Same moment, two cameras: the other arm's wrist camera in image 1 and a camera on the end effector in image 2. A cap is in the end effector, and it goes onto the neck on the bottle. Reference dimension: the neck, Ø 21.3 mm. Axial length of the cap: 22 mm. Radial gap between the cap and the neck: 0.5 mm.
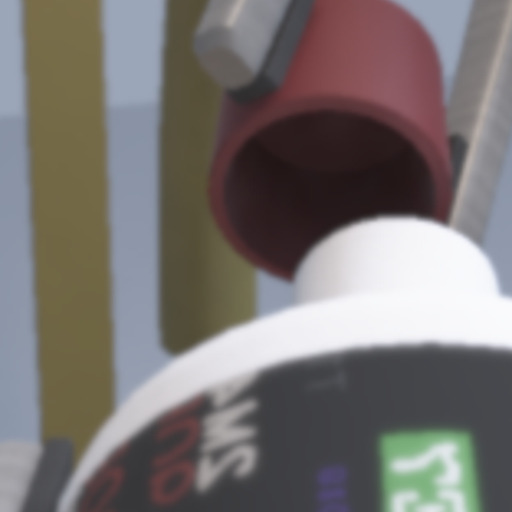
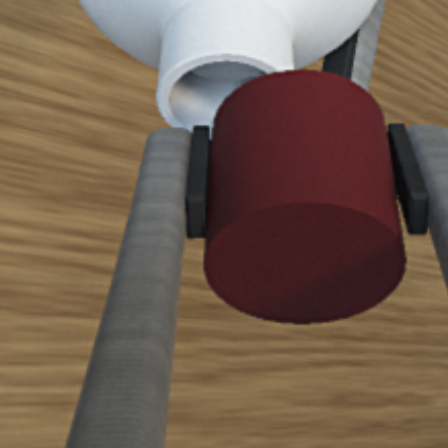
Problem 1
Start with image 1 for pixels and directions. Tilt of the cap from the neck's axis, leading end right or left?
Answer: Left
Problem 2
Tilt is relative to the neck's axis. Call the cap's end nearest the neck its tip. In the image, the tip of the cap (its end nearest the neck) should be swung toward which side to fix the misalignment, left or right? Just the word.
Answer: right
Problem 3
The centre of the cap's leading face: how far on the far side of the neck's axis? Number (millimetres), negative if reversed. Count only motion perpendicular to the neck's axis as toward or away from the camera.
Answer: -8.7
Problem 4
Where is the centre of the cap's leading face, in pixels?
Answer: (329, 197)
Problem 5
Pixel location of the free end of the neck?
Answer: (394, 297)
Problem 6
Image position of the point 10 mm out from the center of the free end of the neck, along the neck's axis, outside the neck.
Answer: (389, 233)
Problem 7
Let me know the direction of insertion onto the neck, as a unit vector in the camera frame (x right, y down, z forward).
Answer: [0.00, 0.49, -0.87]
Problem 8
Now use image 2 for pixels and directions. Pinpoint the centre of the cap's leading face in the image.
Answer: (298, 130)
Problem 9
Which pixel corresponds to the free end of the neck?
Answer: (226, 101)
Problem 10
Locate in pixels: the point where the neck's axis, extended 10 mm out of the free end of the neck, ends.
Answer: (225, 156)
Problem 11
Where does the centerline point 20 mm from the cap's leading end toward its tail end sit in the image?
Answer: (304, 253)
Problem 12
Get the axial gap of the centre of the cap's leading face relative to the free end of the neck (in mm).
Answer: 5.6 mm
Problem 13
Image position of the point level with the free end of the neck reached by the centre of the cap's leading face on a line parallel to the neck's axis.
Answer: (296, 100)
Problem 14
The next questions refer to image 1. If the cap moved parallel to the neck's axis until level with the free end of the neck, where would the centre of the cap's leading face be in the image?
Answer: (329, 233)
